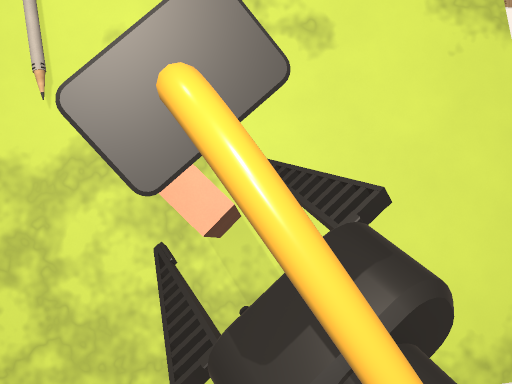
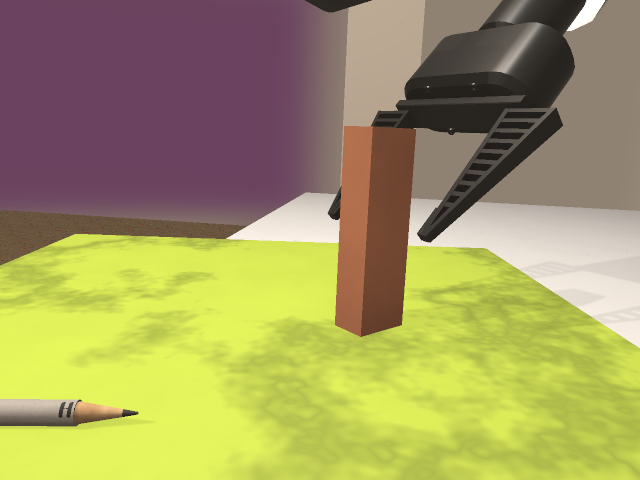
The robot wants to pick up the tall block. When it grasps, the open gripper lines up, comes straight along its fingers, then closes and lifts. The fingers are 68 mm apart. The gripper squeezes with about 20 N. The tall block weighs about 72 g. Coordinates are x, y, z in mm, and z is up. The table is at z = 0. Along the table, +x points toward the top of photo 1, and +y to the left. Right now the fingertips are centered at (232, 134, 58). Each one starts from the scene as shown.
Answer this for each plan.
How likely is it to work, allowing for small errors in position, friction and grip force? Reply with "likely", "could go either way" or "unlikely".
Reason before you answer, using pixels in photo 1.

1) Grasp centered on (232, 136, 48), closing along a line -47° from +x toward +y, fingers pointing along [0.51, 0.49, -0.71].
Open fingertips: (162, 243) and (244, 167)
Their height above the table: 48 mm
Way in: clear.
The fingers overlap it by 29 mm from their tips.
Width at the pads: 21 mm
Once gripped, the pads press on it head-on.
Weight: about 72 g
Center of mass: (206, 205)
The pads can hold that.
Answer: likely

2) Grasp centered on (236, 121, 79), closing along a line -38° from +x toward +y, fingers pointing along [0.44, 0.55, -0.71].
Open fingertips: (185, 242) and (263, 146)
Their height above the table: 79 mm
Way in: clear.
The fingers overlap it by 17 mm from their tips.
Width at the pads: 22 mm
Once gripped, the pads press on it about 5° from head-on.
Weight: about 72 g
Center of mass: (206, 205)
The pads can hold that.
Answer: likely

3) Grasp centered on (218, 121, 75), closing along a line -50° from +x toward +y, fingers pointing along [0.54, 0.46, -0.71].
Open fingertips: (177, 266) and (272, 187)
Their height above the table: 75 mm
Way in: clear.
The fingers overlap it by 1 mm from their tips.
They only catch its edge, so the first finger pushes it aside.
Answer: unlikely

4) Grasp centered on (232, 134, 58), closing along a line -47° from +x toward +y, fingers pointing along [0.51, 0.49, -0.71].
Open fingertips: (163, 243) and (248, 165)
Their height above the table: 58 mm
Way in: clear.
The fingers overlap it by 27 mm from their tips.
Width at the pads: 22 mm
Once gripped, the pads press on it head-on.
Weight: about 72 g
Center of mass: (206, 205)
The pads can hold that.
Answer: likely

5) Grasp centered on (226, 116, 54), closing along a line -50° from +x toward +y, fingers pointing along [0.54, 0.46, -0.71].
Open fingertips: (192, 252) and (278, 179)
Their height above the table: 54 mm
Way in: clear.
The fingers overlap it by 4 mm from their tips.
They meet a corner or a slope.
That's too steep for friction to hold.
Answer: unlikely

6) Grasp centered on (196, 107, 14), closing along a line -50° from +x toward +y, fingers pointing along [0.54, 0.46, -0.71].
Open fingertips: (213, 295) and (289, 230)
Their height above the table: 14 mm
Way in: clear.
Between the pads: nothing. They close 36 mm to the side of it.
Answer: unlikely
